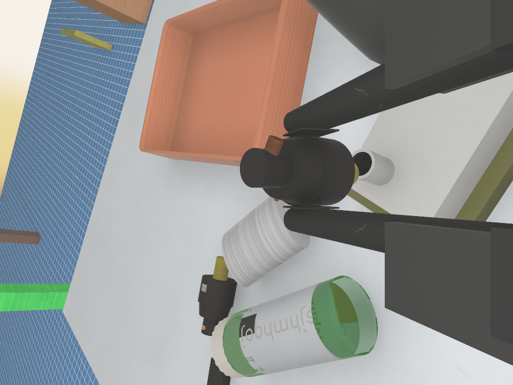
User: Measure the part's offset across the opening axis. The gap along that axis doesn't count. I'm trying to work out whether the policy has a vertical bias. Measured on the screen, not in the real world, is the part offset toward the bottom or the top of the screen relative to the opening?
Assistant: Bottom
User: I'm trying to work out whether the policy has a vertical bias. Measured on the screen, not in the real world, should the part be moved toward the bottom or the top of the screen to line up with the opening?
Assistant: Top
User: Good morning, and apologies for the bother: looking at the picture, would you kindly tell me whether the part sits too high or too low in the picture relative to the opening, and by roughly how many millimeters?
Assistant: Too low, by 5.9 mm
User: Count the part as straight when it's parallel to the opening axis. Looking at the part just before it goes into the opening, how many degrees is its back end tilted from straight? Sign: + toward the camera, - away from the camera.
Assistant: +4°
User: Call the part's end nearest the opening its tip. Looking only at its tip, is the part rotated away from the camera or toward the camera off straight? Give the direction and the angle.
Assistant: Away from the camera, 4°
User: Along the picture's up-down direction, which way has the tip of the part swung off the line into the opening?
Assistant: Upward
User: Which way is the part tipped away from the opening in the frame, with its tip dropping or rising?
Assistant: rising
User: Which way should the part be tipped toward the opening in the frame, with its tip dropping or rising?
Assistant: dropping
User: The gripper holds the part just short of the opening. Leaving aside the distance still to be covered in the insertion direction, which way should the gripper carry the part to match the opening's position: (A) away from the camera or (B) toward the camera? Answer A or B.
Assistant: A
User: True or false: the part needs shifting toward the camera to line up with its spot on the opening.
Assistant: False
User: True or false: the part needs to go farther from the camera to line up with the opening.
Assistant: True
